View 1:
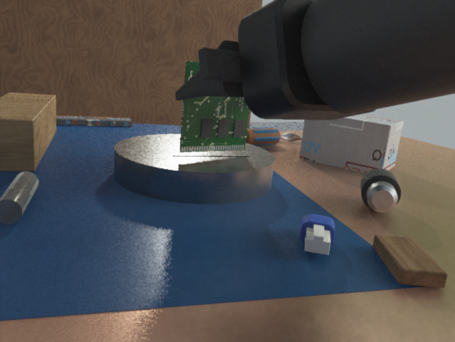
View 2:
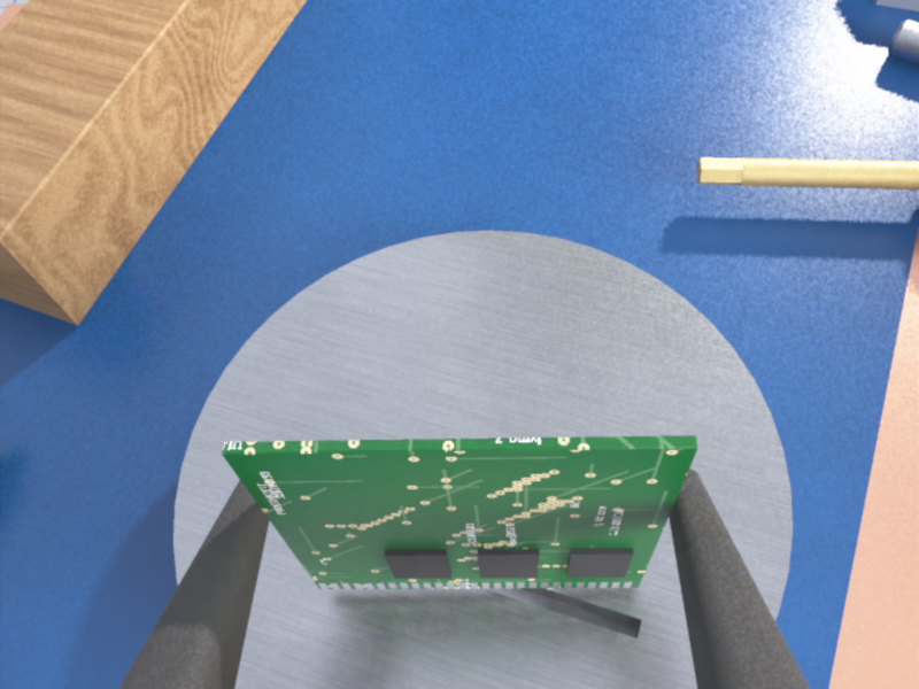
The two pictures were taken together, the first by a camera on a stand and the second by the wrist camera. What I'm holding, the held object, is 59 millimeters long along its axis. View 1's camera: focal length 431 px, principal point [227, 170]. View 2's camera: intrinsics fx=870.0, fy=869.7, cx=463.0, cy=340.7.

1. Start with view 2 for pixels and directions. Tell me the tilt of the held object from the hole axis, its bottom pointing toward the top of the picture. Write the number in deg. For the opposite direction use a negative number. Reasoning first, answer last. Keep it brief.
Bottom at [477, 584]
50 mm back along its center line: [460, 473]
If it were straight, that would be at [447, 484]
The difference has a component of 10.7 px toward the top of the picture
At about 7.66 px/mm, that's 10.7 / 7.66 = 1.4 mm
Its rear end leans asin(1.4 / 50) = 2° that way, so its bottom points toward the bottom of the picture
So: -2
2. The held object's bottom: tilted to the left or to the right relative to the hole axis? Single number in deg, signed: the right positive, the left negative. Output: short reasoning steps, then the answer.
Bottom at [477, 584]
50 mm back along its center line: [460, 473]
If it were straight, that would be at [447, 484]
The difference has a component of 13.0 px to the right
At about 8.04 px/mm, that's 13.0 / 8.04 = 1.6 mm
Its rear end leans asin(1.6 / 50) = 2° that way, so its bottom points to the left
So: -2
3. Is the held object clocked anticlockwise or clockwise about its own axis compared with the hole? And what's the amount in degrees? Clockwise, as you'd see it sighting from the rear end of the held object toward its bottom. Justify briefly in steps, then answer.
Across its bottom, its midline runs from [324, 584] to [633, 583]
Matched to the hole, that would run from [336, 537] to [629, 634]
So it's rolled about 19° anticlockwise
So: Anticlockwise, 19°
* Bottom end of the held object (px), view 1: [213, 151]
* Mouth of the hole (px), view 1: [212, 156]
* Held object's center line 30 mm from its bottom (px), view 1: [217, 107]
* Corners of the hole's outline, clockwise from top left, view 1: [172, 155], [248, 156], [250, 157], [173, 156]
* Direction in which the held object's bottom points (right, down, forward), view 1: [-0.10, 0.97, 0.23]
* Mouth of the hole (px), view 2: [482, 578]
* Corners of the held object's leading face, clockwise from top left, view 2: [324, 580], [632, 578], [633, 588], [324, 589]
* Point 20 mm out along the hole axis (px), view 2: [474, 546]
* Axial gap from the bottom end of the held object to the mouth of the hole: 4.3 mm
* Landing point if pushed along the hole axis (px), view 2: [479, 590]
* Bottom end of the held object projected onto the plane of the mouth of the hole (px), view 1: [213, 157]
